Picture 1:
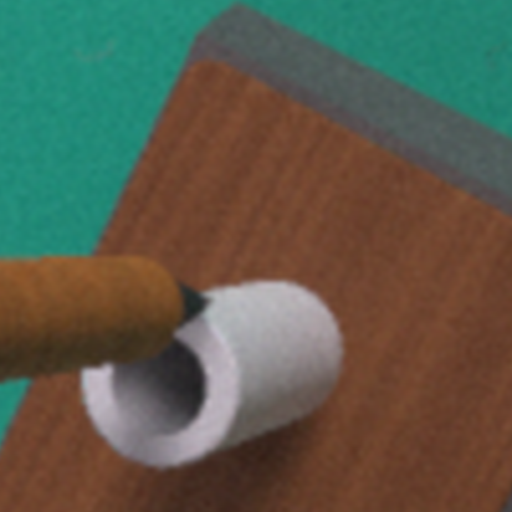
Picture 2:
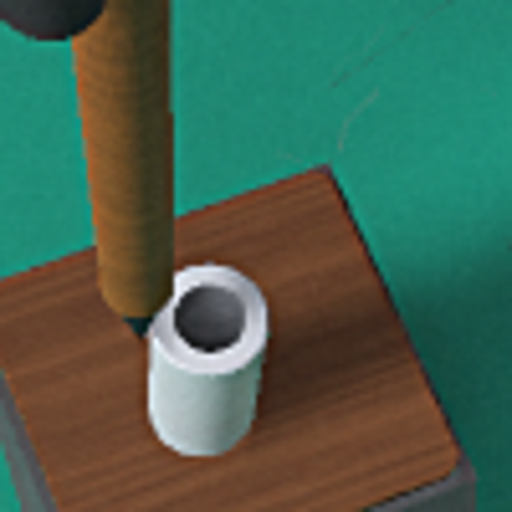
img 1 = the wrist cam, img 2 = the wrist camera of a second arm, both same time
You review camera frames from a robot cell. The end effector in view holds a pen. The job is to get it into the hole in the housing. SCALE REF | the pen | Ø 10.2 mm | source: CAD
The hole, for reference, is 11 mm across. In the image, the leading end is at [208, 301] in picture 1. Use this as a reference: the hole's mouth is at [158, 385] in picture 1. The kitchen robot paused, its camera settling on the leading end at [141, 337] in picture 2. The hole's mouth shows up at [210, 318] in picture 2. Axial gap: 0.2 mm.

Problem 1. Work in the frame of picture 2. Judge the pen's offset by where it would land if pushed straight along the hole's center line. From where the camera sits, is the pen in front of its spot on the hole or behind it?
in front
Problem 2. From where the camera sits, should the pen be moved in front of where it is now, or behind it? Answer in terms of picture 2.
behind
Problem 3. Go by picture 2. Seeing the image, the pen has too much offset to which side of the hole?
The left
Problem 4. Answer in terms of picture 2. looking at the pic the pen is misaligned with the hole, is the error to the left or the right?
to the left
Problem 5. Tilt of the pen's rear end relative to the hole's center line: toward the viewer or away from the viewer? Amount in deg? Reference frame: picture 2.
Toward, 1.6°
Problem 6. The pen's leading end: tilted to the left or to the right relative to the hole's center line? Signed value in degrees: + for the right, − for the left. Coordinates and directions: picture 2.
1.2
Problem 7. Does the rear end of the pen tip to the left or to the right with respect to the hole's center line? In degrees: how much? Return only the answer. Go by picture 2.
Left, 1.2°
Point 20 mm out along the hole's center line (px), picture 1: [87, 405]
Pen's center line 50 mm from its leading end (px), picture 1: [13, 319]
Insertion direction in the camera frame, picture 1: [0.32, -0.06, 0.95]
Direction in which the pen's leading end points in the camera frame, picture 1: [0.32, -0.03, 0.95]
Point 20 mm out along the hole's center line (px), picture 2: [215, 266]
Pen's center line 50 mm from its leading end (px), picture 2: [132, 205]
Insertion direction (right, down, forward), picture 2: [-0.11, 0.34, 0.93]
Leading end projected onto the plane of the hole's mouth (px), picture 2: [141, 337]
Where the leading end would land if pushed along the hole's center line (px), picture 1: [208, 301]
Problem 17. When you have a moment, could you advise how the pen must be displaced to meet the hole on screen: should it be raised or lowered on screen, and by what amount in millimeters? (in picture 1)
Lowered, 7 mm
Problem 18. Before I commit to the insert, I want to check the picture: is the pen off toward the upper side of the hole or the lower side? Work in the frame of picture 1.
It's off toward the upper side in the picture.
